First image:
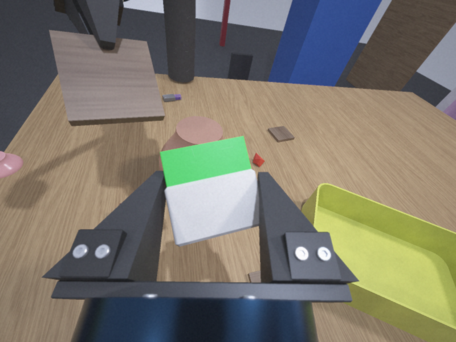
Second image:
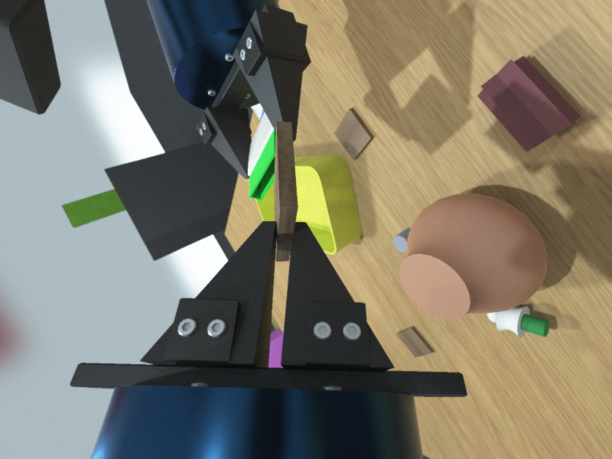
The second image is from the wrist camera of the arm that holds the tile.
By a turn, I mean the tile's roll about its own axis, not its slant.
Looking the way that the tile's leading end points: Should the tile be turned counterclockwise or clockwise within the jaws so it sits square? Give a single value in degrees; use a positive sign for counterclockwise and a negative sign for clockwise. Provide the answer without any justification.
7
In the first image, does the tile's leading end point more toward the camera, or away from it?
toward
